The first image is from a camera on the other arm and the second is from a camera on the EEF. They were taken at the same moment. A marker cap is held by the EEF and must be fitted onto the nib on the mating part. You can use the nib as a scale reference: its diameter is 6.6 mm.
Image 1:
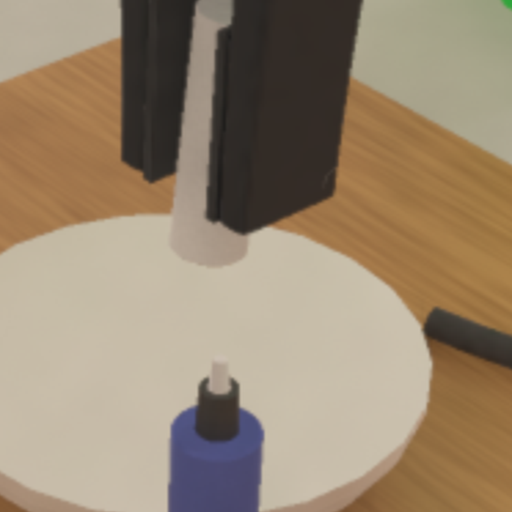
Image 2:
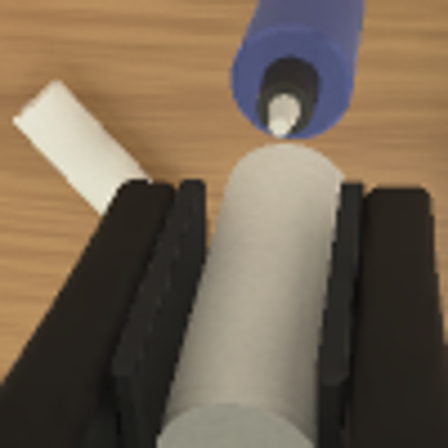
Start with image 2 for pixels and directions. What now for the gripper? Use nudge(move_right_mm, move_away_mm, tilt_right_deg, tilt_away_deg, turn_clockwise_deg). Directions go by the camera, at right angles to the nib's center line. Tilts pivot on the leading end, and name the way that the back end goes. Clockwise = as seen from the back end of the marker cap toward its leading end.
nudge(-2.3, 1.5, -1, -5, 0)
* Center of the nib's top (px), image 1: (220, 359)
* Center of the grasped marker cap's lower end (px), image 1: (208, 247)
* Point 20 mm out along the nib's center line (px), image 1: (226, 242)
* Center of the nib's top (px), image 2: (279, 127)
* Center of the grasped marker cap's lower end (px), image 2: (288, 196)
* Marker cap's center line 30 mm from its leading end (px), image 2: (247, 412)
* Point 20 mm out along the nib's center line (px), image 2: (256, 212)
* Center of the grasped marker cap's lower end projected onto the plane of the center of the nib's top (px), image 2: (305, 120)
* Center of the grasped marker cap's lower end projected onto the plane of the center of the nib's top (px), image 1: (203, 352)
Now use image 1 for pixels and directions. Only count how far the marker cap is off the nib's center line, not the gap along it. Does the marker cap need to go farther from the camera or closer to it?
Closer to the camera, by 1 mm.
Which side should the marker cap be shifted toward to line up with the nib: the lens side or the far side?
the lens side
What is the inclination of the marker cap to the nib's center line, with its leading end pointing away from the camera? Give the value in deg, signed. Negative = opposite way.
-4
